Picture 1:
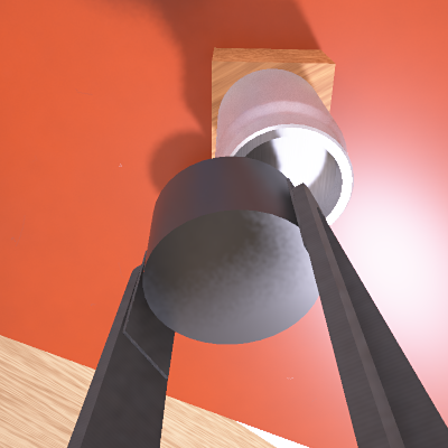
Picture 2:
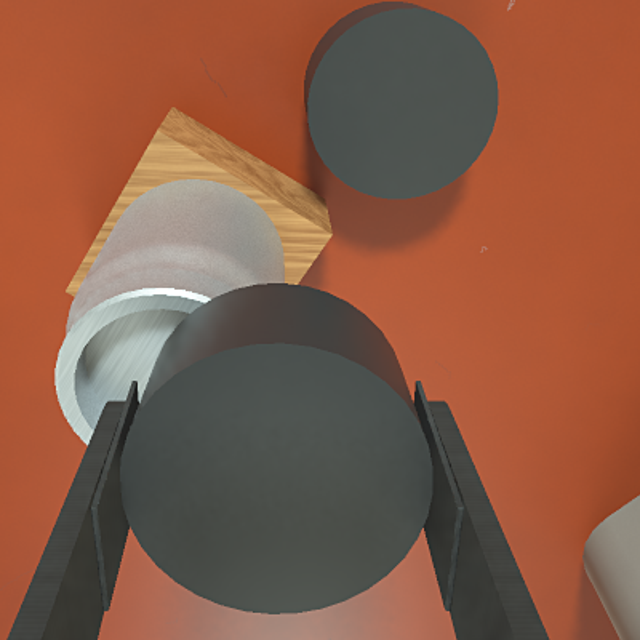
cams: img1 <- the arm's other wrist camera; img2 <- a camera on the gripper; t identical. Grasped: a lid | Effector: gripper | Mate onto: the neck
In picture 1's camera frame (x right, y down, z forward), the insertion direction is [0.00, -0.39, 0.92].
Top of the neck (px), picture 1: (287, 187)
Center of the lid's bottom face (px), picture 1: (228, 221)
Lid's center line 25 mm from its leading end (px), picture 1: (234, 281)
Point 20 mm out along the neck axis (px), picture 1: (297, 224)
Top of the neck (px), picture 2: (165, 390)
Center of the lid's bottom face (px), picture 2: (277, 403)
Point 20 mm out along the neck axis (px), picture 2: (148, 459)
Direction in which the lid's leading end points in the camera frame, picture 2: [0.01, -0.30, 0.96]
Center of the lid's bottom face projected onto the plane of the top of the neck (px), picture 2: (277, 393)
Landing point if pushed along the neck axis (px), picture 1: (228, 215)
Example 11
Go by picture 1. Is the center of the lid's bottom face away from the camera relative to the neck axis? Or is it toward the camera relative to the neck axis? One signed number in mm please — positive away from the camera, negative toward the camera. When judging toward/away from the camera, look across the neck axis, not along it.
7.7
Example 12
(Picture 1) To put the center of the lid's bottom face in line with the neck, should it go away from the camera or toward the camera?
Toward
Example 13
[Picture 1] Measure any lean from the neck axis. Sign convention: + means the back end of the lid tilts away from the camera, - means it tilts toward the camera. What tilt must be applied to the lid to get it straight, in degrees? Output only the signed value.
-4.8
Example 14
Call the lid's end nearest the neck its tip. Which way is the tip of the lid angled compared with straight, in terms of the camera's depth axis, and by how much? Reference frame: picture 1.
Toward the camera, 4.8°
